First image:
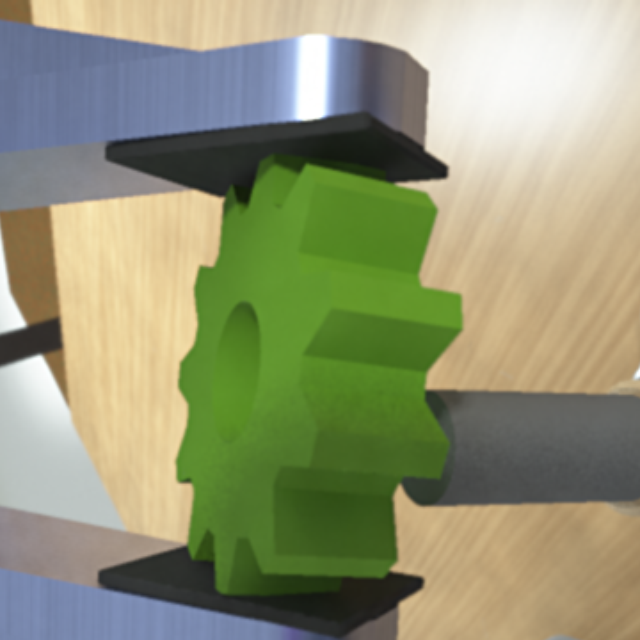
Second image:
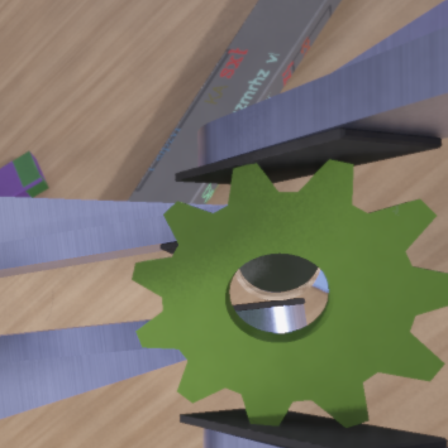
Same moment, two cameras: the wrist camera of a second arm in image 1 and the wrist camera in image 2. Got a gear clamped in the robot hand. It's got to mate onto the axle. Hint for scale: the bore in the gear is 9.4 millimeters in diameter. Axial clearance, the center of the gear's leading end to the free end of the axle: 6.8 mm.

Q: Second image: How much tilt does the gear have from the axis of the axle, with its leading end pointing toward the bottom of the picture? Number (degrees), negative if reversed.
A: -5.1
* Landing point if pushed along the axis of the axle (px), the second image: (276, 292)
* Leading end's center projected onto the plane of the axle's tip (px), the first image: (427, 388)
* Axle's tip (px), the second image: (277, 257)
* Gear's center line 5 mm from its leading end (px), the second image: (277, 296)
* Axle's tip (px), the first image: (422, 447)
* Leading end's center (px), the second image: (277, 292)

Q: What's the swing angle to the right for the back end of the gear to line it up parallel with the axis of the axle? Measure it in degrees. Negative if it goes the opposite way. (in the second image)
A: 0.6
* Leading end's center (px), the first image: (341, 385)
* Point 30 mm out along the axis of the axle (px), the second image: (282, 237)

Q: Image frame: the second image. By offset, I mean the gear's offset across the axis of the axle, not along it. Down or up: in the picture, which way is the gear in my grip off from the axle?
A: down

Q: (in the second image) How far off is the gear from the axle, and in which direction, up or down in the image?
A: 4.3 mm down

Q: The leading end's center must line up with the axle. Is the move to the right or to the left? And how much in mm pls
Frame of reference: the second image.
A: 0.1 mm right
